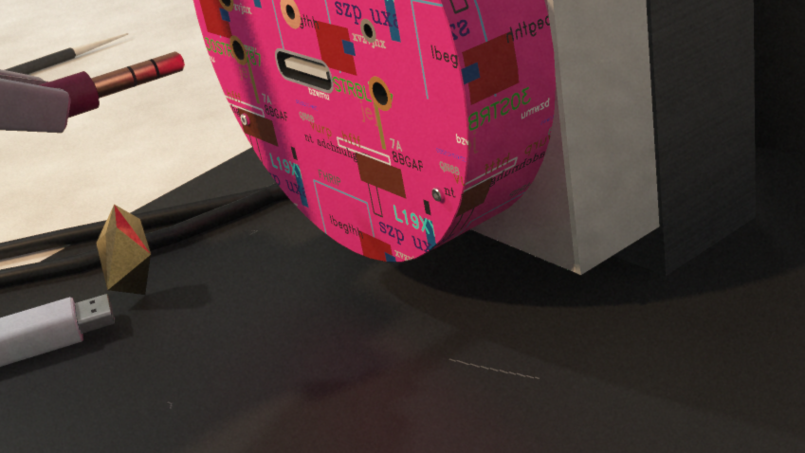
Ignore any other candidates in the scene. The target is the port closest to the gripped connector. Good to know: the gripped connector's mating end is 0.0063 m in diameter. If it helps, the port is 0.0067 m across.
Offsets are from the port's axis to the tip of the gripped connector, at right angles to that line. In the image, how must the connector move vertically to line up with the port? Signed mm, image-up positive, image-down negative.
-3.3 mm

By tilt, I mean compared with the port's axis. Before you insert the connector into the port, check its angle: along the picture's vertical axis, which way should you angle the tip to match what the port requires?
Up

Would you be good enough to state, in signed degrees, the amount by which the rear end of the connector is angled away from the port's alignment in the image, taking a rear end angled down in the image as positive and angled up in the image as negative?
-2.3°

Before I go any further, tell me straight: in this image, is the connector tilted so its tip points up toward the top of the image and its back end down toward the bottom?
No
